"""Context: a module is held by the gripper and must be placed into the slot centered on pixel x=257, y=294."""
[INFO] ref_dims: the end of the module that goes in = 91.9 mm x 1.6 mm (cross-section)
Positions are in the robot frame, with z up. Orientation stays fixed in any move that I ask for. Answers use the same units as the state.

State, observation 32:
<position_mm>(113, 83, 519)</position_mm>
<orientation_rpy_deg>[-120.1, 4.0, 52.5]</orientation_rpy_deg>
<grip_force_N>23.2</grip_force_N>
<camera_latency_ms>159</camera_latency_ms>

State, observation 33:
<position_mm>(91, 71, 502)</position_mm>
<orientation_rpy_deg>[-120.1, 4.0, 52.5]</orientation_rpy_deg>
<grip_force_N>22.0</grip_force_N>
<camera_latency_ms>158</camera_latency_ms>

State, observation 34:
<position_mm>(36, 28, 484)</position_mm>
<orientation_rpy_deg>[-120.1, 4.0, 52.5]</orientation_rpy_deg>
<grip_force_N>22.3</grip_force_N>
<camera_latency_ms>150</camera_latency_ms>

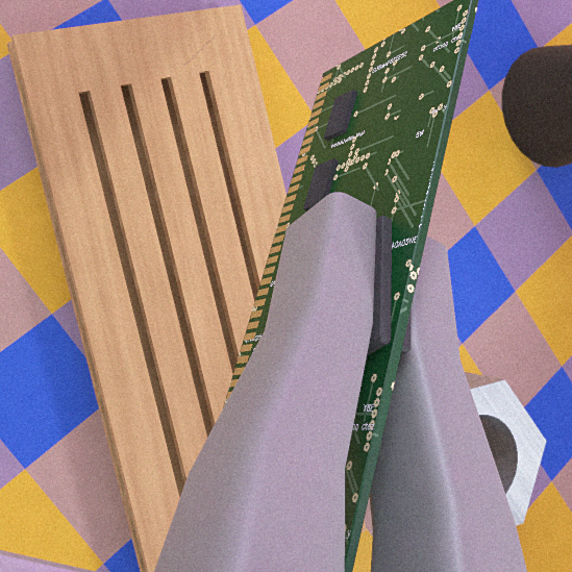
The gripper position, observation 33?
(91, 71, 502)

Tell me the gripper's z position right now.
484 mm

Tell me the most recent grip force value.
22.3 N

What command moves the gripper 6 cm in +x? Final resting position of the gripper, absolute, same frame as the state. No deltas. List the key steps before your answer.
Now at (36, 28, 484)
Move by (60, 0, 0)
x: 36 + 60 = 96
y: 28 + 0 = 28
z: 484 + 0 = 484
So: (96, 28, 484)
